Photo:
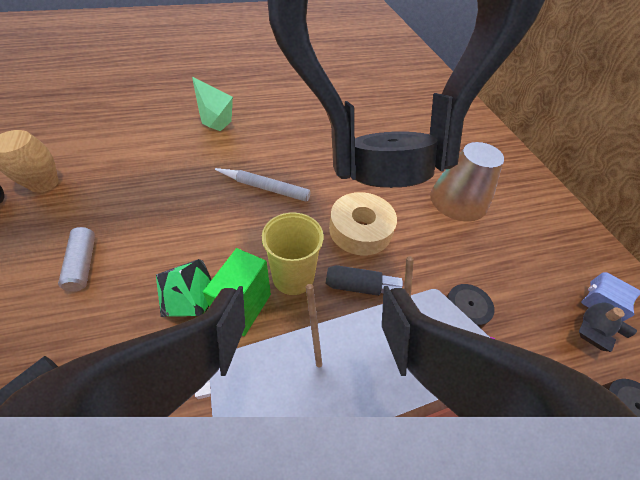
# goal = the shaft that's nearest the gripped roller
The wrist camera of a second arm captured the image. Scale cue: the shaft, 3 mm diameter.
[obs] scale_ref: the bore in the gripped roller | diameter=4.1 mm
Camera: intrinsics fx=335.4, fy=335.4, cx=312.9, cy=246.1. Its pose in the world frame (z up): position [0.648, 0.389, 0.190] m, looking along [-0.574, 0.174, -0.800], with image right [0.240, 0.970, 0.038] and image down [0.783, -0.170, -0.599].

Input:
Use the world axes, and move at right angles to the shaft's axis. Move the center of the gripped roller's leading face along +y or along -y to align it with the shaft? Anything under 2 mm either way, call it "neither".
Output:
+y
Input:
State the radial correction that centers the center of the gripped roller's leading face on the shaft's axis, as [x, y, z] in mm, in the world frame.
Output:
[12.7, 2.6, 5.6]
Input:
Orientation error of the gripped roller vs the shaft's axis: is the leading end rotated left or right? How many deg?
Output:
0°
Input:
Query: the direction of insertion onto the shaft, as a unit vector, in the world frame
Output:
[0.40, 0.03, -0.92]
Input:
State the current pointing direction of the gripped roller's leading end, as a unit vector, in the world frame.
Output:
[0.42, 0.01, -0.91]
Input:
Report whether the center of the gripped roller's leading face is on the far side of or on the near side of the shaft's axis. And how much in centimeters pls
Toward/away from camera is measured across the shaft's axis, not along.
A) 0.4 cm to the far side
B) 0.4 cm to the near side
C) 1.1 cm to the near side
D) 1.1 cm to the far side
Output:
D
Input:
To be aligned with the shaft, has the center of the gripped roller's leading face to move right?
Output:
yes
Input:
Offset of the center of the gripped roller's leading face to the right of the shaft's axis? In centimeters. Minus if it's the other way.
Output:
-0.9
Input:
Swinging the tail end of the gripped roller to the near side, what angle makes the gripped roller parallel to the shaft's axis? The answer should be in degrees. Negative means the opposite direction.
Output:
+2
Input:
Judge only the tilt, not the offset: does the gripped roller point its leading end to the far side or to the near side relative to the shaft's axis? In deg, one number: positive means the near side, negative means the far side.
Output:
+2
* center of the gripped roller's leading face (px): (391, 174)
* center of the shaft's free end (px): (409, 257)
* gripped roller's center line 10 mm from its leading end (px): (392, 149)
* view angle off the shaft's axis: 57°
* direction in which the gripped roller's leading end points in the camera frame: [0.08, 0.87, 0.49]
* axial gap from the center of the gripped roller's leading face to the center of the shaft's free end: 3.2 cm
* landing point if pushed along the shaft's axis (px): (389, 242)
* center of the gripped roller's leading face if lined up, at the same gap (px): (414, 184)
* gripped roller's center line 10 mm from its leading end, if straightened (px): (392, 149)
